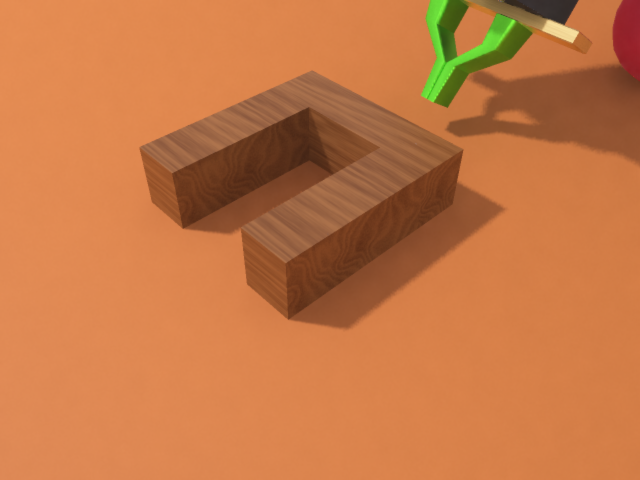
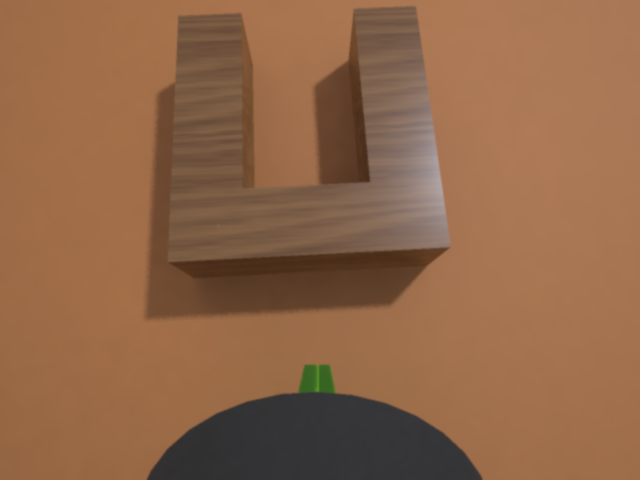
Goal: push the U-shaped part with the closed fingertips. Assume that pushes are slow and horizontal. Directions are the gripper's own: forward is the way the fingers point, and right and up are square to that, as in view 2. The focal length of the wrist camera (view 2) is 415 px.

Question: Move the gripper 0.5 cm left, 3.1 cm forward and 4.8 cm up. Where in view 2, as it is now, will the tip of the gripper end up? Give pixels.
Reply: (307, 225)

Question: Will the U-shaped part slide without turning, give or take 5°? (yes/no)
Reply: yes

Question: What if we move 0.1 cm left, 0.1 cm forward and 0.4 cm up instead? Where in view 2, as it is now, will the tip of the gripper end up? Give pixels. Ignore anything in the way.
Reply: (314, 370)

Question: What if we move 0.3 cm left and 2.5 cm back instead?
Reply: (307, 439)
